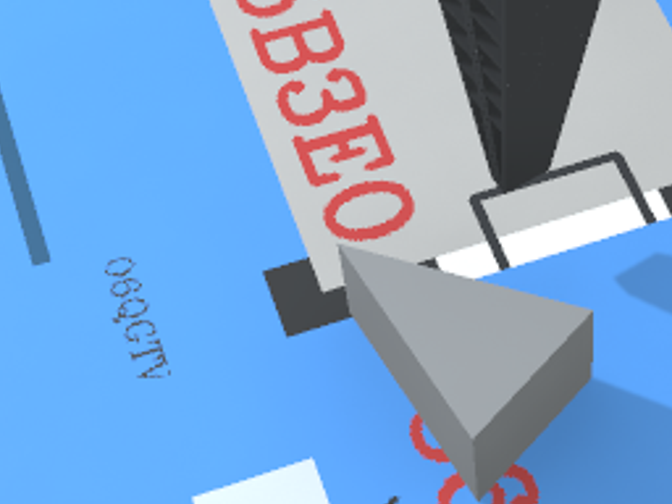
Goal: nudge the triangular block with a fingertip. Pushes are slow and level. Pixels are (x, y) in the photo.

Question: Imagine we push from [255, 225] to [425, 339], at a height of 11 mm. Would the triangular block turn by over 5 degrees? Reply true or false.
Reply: false

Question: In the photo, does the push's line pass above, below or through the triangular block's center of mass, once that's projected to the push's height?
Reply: Through it

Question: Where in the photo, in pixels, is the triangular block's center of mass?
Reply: [469, 363]

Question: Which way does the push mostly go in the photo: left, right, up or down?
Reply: right
